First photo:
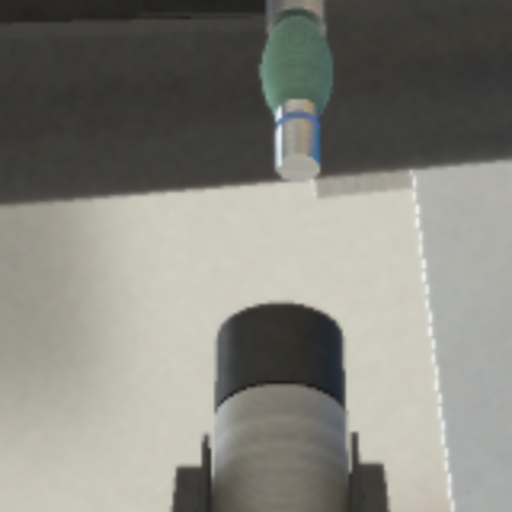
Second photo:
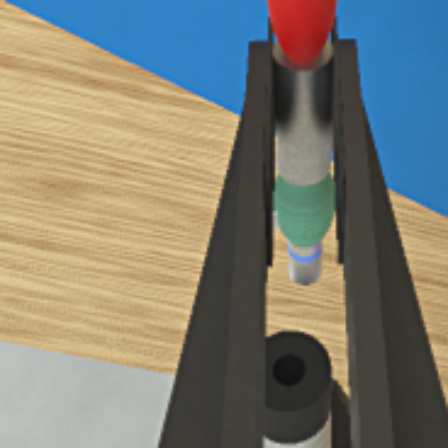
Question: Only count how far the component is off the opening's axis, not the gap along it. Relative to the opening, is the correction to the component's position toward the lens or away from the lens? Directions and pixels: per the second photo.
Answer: Toward the lens
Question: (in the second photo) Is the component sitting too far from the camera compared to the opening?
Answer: Yes
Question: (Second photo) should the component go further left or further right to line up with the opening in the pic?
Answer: further left
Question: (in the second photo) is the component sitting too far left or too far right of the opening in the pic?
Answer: too far right
